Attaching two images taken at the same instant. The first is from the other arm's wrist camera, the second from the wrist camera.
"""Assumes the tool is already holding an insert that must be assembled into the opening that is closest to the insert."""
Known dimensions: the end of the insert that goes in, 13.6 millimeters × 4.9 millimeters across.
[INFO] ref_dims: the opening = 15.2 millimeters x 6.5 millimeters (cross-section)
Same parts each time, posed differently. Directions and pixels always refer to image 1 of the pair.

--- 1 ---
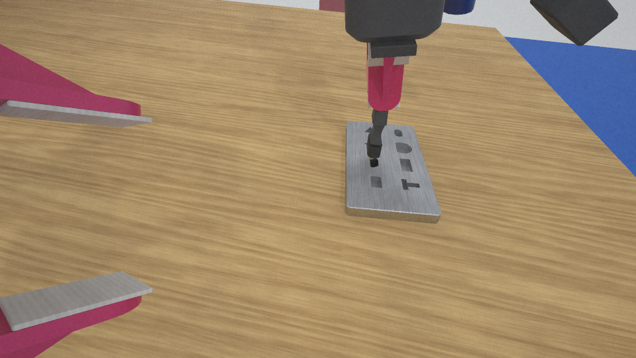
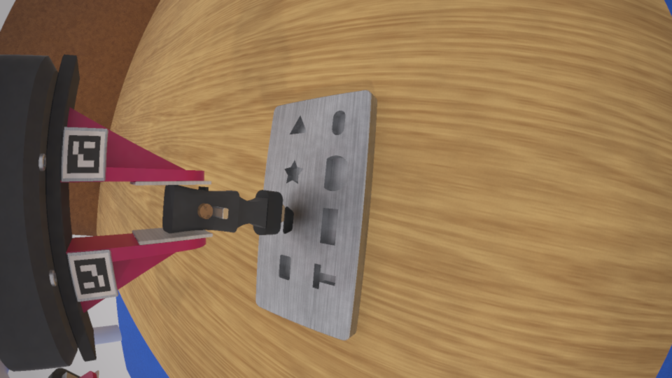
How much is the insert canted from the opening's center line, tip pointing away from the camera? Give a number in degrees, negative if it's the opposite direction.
+1

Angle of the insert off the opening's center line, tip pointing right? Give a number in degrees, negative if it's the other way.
0

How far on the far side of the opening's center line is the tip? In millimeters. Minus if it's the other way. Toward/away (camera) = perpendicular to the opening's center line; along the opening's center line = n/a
+4

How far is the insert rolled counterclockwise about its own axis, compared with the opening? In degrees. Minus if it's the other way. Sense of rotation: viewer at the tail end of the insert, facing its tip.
0
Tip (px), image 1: (372,155)
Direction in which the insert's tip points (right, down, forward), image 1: [-0.05, 0.77, 0.63]
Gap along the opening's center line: 4 mm

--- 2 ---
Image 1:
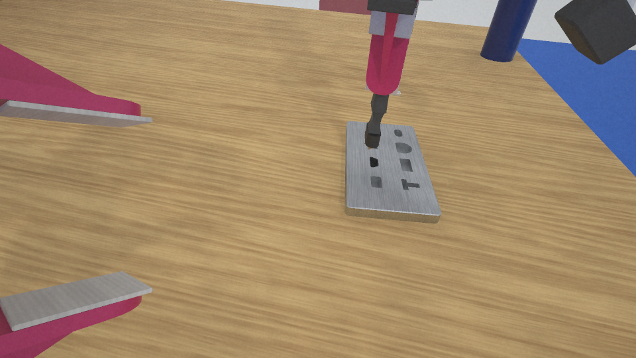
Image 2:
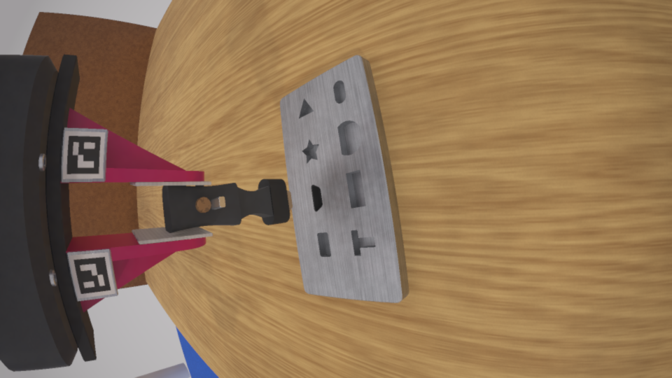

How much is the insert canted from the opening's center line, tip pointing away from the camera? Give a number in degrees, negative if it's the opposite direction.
0

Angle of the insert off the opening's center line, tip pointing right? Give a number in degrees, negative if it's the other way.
-2

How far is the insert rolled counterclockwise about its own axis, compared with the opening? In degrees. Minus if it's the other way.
0
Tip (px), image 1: (370,145)
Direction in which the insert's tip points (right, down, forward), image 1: [-0.08, 0.78, 0.63]
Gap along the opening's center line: 16 mm
